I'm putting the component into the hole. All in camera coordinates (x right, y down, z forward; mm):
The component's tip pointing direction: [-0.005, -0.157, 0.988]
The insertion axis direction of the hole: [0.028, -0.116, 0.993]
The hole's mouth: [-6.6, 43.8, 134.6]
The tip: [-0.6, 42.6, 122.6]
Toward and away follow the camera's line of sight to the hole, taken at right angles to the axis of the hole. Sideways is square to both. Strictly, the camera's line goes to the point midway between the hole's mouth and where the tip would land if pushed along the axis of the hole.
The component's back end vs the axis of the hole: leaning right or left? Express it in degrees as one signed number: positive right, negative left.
2
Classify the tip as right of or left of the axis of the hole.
Right
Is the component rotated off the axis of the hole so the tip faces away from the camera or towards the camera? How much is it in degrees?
Towards, 2 deg
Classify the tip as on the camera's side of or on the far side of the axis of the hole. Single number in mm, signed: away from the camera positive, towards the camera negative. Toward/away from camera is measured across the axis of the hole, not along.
-3.3
